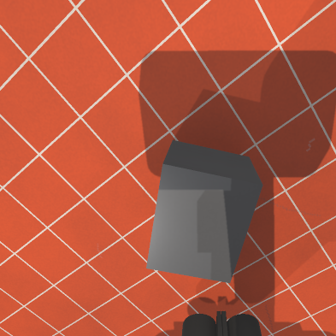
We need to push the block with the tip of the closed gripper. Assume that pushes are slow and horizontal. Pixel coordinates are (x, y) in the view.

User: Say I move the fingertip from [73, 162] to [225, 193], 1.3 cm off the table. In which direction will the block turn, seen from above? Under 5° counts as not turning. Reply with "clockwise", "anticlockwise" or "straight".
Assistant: clockwise
